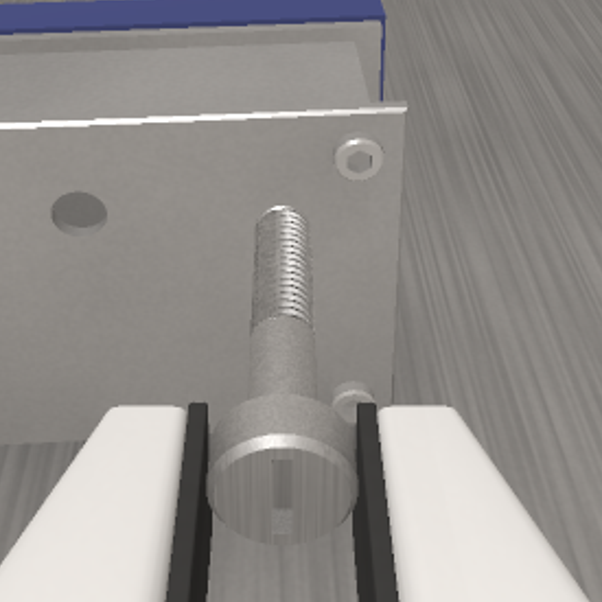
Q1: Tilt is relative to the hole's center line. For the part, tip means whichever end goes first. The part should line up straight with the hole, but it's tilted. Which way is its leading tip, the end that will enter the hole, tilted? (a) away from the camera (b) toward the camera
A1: a
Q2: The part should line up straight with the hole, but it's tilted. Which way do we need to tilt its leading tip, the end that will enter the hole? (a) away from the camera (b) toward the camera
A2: b
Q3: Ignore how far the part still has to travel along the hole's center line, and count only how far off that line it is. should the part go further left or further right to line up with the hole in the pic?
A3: further left
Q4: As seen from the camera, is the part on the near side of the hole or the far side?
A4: near
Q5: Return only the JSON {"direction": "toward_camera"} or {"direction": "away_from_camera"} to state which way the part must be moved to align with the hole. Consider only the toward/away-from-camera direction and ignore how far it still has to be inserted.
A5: {"direction": "away_from_camera"}
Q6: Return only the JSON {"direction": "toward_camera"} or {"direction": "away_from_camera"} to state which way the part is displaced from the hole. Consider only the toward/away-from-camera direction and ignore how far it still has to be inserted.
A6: {"direction": "toward_camera"}
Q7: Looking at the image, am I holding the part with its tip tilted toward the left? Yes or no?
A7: No
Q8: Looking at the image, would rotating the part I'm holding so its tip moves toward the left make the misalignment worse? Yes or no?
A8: No
